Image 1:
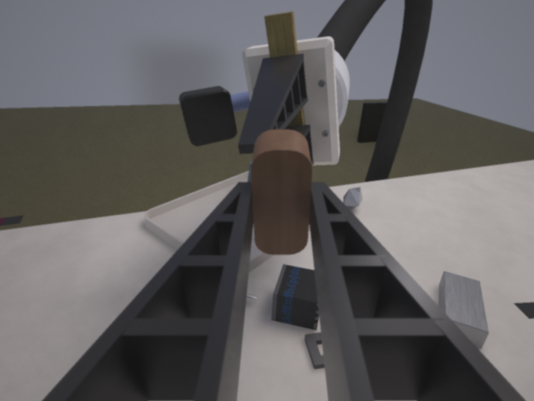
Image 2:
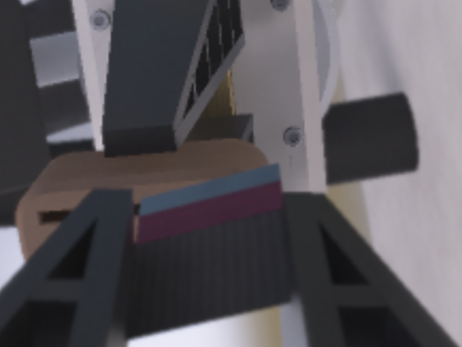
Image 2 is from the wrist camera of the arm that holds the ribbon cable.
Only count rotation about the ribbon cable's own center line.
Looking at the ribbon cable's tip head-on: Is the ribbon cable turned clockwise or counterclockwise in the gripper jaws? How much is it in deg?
Clockwise, 17.9°
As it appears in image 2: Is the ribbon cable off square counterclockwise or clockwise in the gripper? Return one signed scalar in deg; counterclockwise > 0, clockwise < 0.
17.9
